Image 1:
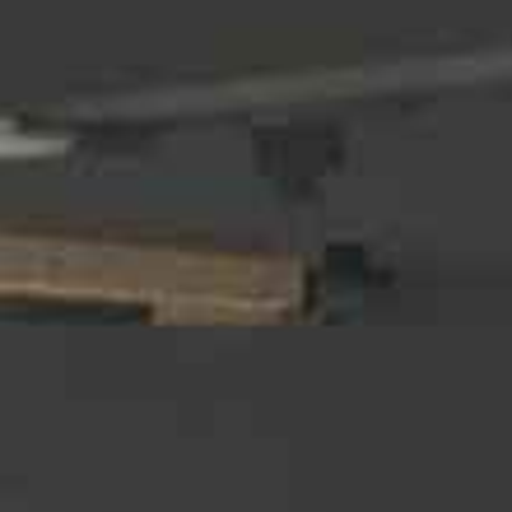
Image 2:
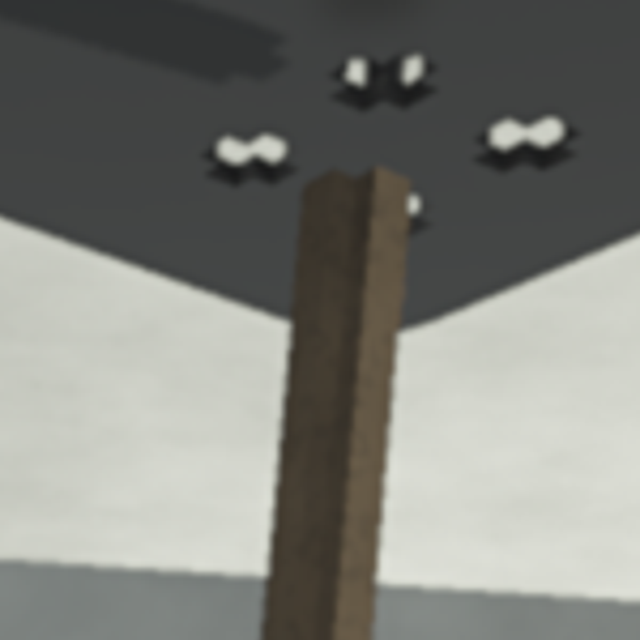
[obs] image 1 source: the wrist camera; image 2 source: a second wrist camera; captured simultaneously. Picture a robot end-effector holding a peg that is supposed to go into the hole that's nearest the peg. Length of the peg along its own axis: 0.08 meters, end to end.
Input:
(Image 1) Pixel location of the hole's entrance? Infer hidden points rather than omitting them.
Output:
[345, 289]
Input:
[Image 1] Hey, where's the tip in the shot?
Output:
[255, 285]
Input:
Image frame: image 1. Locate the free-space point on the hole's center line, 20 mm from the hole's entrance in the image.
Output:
[205, 279]
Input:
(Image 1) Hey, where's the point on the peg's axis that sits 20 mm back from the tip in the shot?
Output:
[108, 273]
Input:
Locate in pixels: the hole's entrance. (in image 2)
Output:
[383, 82]
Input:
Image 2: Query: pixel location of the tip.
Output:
[356, 193]
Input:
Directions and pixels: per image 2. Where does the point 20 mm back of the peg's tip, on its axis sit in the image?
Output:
[337, 402]
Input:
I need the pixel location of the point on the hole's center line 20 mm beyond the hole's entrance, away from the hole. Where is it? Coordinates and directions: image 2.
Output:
[366, 292]
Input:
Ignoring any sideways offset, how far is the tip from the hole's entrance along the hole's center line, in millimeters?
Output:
9.6 mm
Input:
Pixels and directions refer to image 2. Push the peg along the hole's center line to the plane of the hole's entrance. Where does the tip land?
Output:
[364, 94]
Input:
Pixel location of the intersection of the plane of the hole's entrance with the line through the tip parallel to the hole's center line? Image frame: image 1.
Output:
[321, 289]
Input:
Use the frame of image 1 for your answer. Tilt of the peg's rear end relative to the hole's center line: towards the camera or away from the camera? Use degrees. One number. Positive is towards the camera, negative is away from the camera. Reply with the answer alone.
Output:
0
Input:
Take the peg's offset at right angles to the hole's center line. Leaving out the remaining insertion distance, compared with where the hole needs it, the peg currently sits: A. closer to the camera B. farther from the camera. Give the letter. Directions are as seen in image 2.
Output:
B
